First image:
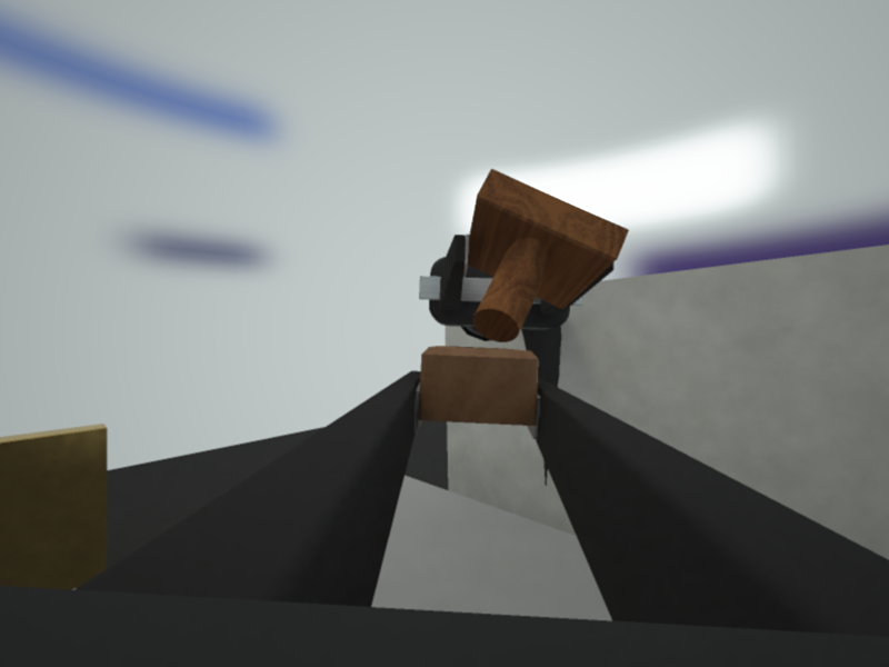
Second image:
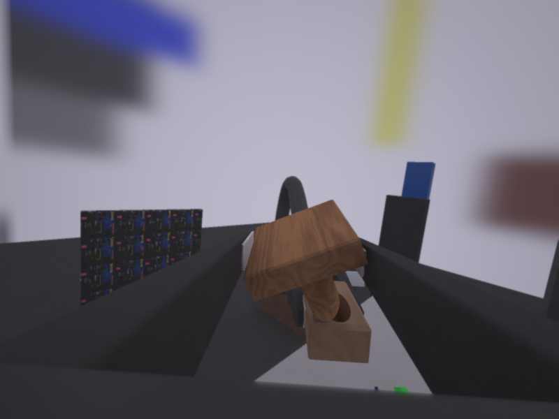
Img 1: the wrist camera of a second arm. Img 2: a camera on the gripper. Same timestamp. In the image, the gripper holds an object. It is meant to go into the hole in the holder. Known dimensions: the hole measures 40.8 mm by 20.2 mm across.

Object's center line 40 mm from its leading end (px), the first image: (531, 250)
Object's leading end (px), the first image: (494, 327)
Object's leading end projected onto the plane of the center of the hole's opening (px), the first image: (494, 348)
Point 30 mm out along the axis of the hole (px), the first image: (476, 273)
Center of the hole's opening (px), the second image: (333, 303)
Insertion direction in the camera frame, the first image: [-0.04, 1.00, -0.03]
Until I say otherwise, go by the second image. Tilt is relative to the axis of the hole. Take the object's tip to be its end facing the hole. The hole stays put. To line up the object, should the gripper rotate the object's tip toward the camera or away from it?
Rotate the tip 19° toward the camera.
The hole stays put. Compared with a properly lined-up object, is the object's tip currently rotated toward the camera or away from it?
The tip is rotated 19° away from the camera.
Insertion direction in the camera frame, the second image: [-0.04, 0.99, 0.12]
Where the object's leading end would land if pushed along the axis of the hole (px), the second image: (321, 308)
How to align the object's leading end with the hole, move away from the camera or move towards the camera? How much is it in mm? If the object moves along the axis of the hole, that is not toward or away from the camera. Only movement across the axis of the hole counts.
Away, 8.3 mm
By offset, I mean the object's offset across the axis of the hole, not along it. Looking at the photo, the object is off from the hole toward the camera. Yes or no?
Yes
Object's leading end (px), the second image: (322, 295)
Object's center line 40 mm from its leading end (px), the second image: (300, 243)
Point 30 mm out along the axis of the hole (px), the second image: (336, 260)
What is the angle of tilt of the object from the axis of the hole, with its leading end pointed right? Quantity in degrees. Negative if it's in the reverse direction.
21
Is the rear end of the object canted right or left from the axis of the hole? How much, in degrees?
Left, 21°
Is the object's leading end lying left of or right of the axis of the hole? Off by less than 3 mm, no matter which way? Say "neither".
Left
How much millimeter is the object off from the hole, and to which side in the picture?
7.4 mm to the left
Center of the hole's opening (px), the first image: (473, 347)
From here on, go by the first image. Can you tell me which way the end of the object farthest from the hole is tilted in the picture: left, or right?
Right
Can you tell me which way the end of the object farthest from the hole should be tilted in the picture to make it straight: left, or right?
Left
